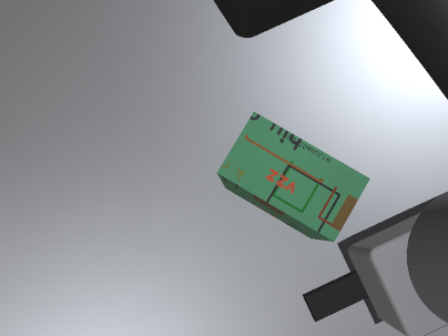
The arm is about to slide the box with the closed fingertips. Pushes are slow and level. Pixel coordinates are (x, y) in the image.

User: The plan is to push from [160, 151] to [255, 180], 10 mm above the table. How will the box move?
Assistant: It slides along with almost no turn.
